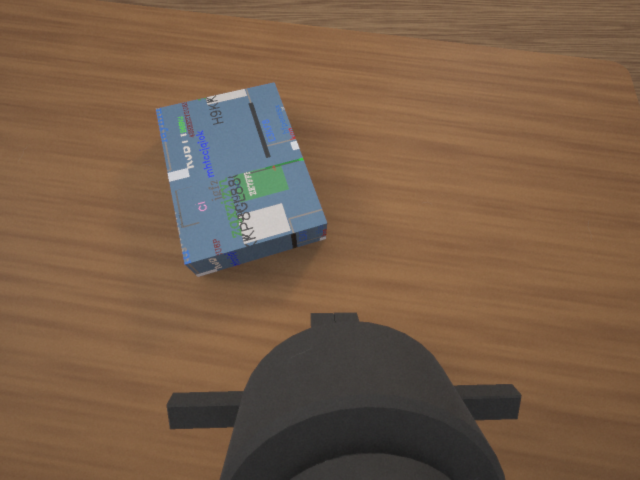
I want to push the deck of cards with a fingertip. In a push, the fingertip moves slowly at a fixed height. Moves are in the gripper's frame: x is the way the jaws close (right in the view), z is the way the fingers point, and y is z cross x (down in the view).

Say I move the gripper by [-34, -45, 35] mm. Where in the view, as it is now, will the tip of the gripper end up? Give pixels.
[263, 211]

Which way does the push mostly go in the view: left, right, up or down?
up

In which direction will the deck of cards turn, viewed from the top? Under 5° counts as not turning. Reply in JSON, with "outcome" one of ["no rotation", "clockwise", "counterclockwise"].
{"outcome": "no rotation"}
